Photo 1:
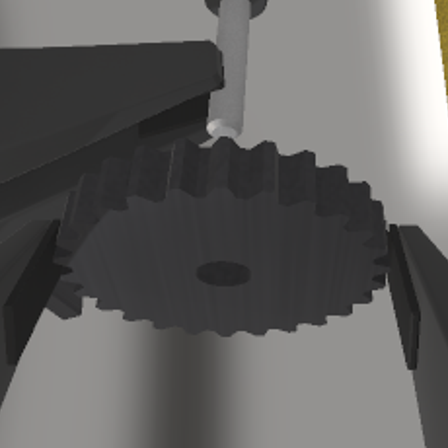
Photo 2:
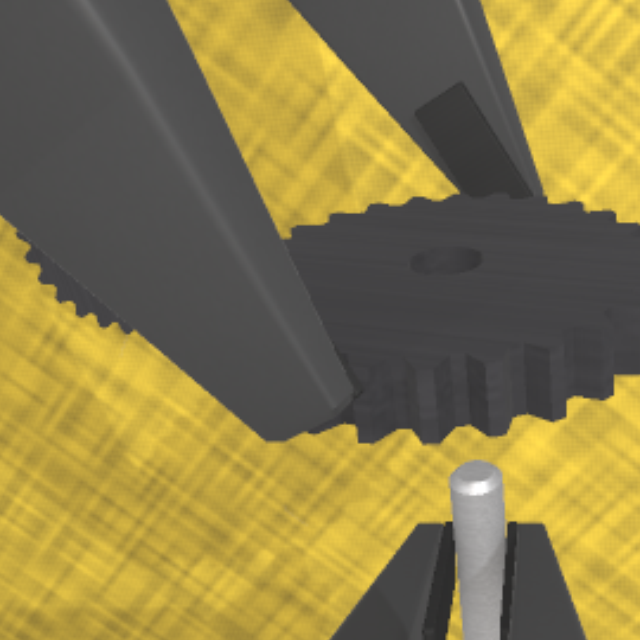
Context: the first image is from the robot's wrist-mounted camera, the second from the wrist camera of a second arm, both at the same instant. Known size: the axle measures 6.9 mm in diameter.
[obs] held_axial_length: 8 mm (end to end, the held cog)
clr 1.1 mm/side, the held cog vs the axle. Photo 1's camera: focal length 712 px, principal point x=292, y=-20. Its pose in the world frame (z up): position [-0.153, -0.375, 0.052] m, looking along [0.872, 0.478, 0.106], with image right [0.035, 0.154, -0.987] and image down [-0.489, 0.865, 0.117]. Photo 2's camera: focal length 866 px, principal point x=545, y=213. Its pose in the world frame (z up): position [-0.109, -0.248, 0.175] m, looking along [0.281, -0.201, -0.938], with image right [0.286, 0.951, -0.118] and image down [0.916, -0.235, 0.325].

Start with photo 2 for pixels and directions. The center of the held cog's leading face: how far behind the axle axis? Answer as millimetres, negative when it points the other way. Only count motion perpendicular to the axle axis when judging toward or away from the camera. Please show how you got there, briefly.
Photo 2: leading end at x=451, y=320, axle at x=475, y=471
Photo 1: leading end at x=227, y=226, axle at x=224, y=133
Let g be the gap along the axis, d the offset away from photo 2's camera, and s the offset to the right in photo 2
s ≈ -1.5 mm
In photo 2 it looks 18.2 mm out along the axis: 0.81 g + 0.58 d = 18.2
In photo 1 it looks 15.3 mm out along the axis: 0.83 g - 0.28 d + 0.48 s = 15.3
Solving: g = 20.3 mm, d = 3.0 mm
=> 3.0
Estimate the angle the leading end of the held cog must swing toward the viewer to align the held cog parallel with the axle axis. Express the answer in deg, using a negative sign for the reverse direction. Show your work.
If it were straight, the held cog would be seen about 64° from end-on
It's seen about 64° from end-on
Its rear end leans 64 - 64 = 0°
=> 0
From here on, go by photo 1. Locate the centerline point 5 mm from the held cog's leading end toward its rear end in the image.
x=225, y=255
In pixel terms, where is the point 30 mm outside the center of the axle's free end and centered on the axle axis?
x=210, y=291
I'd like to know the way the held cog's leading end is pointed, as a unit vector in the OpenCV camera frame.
[0.00, -0.69, 0.72]
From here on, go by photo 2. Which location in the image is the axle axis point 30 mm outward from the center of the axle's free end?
x=458, y=255
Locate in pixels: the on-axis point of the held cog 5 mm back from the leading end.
x=447, y=283
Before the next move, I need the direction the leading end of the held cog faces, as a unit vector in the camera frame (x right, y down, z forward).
[0.04, 0.94, 0.33]
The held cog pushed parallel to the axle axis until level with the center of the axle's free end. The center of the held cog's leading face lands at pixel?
x=462, y=459
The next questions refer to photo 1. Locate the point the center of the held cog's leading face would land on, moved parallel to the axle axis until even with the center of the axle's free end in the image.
x=234, y=125
